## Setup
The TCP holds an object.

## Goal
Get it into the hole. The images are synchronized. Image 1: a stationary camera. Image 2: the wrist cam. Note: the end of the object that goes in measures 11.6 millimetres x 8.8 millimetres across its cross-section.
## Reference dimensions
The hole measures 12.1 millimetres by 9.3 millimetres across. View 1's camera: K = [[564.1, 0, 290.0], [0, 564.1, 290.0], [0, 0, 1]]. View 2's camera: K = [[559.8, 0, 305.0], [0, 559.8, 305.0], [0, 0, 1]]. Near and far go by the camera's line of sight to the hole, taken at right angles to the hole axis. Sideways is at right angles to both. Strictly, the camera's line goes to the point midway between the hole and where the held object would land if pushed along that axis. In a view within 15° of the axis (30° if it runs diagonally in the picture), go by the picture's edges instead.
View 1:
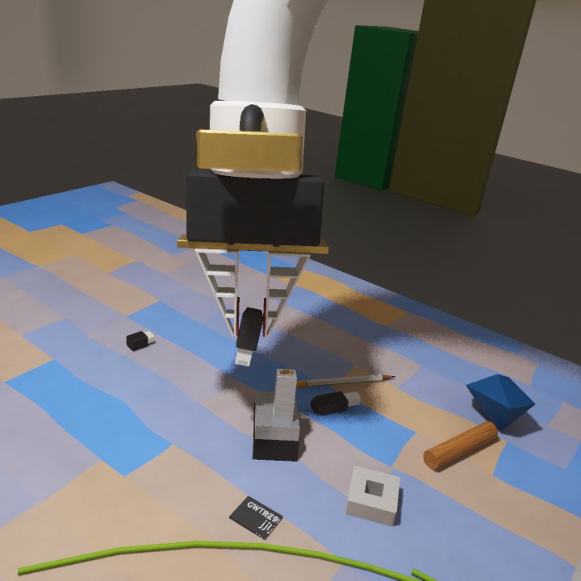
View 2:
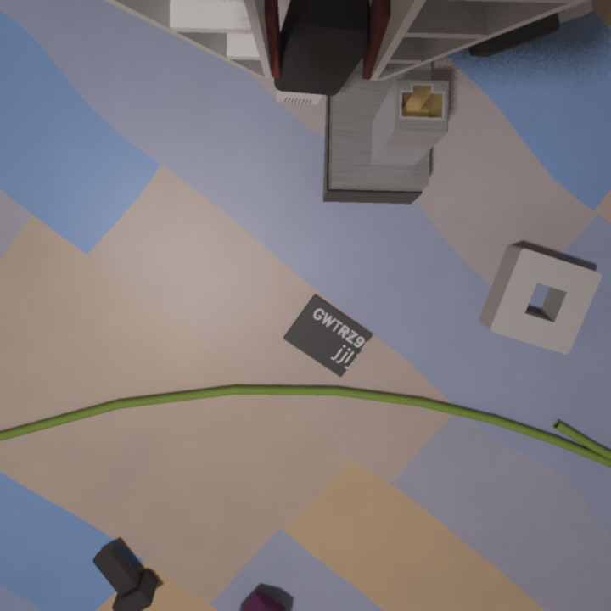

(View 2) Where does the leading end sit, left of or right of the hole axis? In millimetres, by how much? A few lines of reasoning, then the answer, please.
Leading end at (296, 91), hole at (422, 105)
Gap along the axis ≈ 5.6 mm
Pushed straight in, it lands at (296, 98)
Its miss has a component of 118.9 px left
Scale that way ≈ 3.41 px/mm
Offset = 118.9 / 3.41 = 34.9 mm
Answer: Left, 34.9 mm

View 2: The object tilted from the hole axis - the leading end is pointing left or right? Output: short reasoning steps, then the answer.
Leading end at (296, 91)
30 mm back along its center line: (319, 45)
If it were straight, that would be at (301, 43)
The difference has a component of 17.4 px right
At about 4.4 px/mm, that's 17.4 / 4.4 = 4.0 mm
Its rear end leans asin(4.0 / 30) = 8° that way, so its leading end points left
Answer: Left
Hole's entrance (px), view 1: (286, 372)
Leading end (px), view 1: (242, 363)
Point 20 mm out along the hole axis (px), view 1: (288, 350)
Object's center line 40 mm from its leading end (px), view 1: (252, 318)
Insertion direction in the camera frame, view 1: [-0.09, 0.96, 0.28]
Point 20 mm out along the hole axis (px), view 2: (442, 78)
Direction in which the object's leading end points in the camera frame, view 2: [-0.19, -0.02, 0.98]
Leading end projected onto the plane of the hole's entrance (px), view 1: (241, 369)

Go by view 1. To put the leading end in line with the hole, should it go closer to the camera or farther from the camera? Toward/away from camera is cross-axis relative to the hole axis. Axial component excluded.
Farther

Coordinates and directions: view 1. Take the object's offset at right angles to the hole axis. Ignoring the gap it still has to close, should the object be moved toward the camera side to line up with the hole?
No
